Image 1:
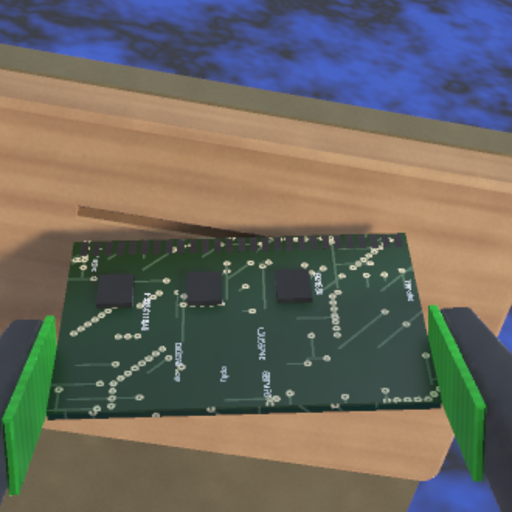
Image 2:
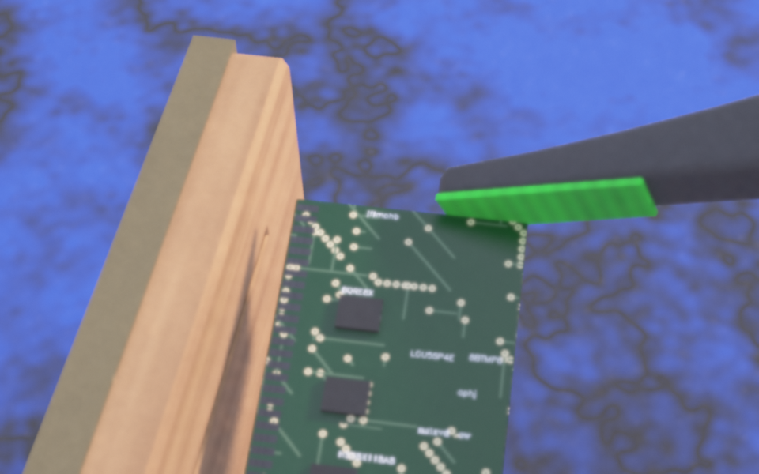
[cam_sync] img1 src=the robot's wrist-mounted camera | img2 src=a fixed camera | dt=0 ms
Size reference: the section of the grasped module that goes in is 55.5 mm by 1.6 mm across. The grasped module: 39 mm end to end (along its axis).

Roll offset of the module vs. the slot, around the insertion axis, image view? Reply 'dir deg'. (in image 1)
ccw 12

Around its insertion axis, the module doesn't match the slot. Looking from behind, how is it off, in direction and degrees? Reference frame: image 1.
Counter-clockwise by 12°

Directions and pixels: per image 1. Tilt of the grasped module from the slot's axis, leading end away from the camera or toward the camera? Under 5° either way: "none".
none

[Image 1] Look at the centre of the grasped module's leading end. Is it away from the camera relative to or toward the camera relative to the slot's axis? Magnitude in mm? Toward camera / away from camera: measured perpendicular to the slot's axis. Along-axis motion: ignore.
Toward, 4.9 mm

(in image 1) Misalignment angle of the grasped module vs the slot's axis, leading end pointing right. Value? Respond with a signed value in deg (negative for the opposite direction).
-2

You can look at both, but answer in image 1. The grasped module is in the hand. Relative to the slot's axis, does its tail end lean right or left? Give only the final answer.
Right
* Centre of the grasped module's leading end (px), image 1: (239, 240)
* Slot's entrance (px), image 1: (236, 237)
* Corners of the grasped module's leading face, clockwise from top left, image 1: (78, 241), (400, 232), (399, 239), (79, 248)
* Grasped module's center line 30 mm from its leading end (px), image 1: (243, 368)
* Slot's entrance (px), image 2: (227, 364)
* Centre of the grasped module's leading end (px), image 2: (267, 354)
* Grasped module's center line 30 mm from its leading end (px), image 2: (456, 377)
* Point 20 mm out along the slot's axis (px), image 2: (349, 381)
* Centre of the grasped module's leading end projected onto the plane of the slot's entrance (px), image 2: (223, 348)
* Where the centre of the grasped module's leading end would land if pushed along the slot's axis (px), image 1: (240, 215)

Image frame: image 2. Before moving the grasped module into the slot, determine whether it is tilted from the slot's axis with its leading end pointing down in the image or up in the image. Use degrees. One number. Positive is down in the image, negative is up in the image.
1

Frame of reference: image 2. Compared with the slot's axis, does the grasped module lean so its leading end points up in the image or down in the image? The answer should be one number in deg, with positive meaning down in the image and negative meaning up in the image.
1
